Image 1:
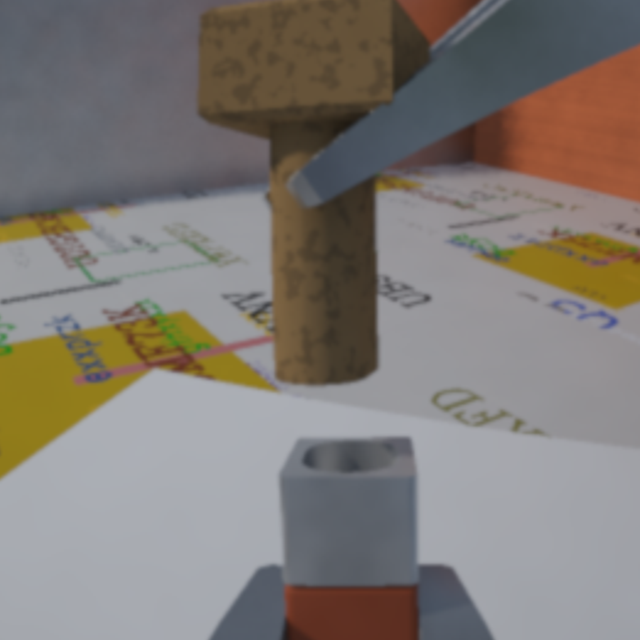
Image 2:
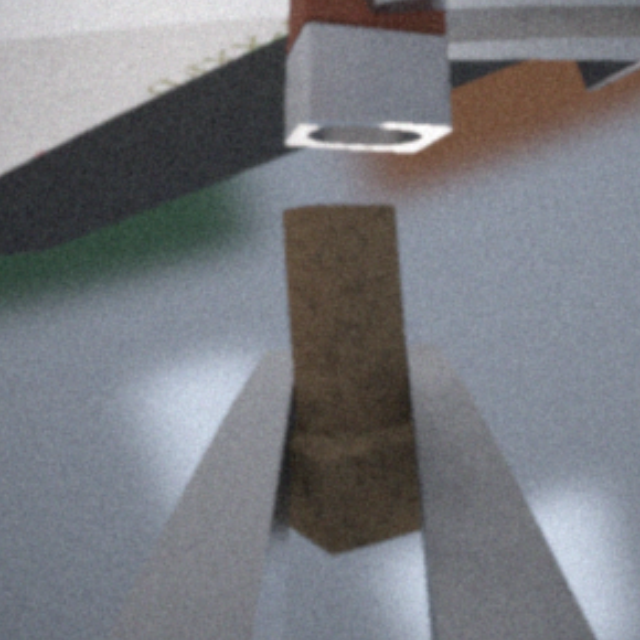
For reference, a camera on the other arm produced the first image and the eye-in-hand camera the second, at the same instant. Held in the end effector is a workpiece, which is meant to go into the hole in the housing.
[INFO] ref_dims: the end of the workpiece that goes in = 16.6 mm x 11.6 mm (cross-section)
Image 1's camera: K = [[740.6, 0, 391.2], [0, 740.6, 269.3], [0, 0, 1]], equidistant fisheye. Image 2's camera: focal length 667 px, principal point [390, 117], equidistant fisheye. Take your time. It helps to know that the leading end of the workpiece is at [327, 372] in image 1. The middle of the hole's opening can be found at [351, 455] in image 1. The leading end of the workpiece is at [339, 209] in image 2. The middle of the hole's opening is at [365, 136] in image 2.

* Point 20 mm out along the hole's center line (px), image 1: [348, 294]
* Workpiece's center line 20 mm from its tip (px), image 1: [324, 214]
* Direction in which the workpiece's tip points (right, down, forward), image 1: [0.01, 1.00, 0.05]
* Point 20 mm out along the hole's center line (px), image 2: [367, 278]
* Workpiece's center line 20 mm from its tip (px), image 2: [349, 349]
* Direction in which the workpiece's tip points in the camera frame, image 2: [-0.08, -0.97, 0.24]
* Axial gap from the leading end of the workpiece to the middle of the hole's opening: 10.0 mm
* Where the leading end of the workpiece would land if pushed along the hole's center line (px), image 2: [338, 140]
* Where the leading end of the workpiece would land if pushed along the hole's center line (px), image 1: [330, 449]

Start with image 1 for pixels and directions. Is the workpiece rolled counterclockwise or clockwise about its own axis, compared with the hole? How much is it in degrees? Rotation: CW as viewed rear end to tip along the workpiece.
14.1 deg clockwise

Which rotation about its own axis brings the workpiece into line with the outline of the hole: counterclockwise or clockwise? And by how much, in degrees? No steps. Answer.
14.1 deg counterclockwise

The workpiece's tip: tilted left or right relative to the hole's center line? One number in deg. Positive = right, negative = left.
0.1

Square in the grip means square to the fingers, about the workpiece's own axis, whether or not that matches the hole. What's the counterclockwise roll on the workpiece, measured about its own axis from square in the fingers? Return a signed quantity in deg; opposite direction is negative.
-31.8

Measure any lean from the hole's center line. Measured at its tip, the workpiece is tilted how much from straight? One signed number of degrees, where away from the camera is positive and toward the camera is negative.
+3.3°

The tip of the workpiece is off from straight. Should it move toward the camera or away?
toward

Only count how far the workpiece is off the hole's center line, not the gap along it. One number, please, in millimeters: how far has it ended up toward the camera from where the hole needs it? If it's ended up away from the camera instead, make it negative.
-3.3 mm

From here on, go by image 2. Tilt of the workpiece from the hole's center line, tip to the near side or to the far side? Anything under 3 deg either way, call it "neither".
neither

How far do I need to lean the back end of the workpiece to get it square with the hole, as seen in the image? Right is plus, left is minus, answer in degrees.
-3.2°

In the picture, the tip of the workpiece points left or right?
left
